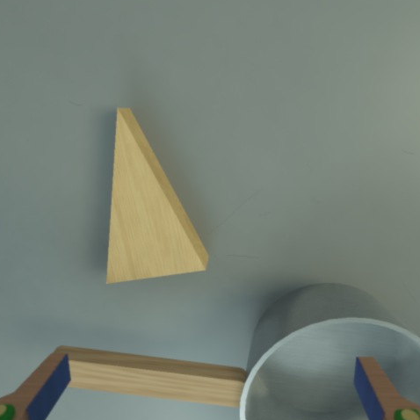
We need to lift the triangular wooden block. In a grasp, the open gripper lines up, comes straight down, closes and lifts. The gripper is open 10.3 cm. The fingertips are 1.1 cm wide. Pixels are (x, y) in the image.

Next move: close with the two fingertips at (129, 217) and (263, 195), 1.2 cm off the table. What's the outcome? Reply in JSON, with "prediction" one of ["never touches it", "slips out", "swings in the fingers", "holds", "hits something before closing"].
{"prediction": "hits something before closing"}
